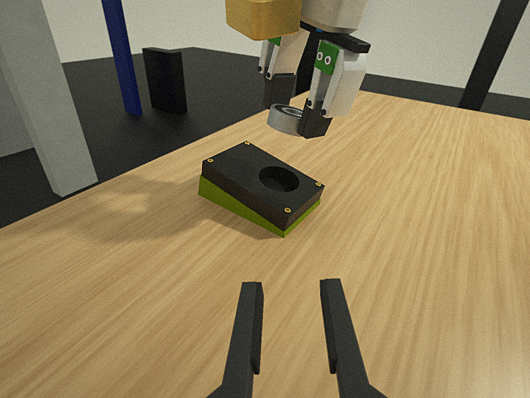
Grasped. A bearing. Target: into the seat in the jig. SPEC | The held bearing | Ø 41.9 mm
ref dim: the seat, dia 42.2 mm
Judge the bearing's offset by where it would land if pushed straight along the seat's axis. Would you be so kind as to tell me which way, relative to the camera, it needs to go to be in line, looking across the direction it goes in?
Toward the camera

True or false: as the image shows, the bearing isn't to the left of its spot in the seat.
False

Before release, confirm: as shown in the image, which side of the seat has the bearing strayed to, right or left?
Left

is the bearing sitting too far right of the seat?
no

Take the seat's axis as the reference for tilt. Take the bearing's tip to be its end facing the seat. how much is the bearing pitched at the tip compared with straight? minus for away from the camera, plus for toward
+10°
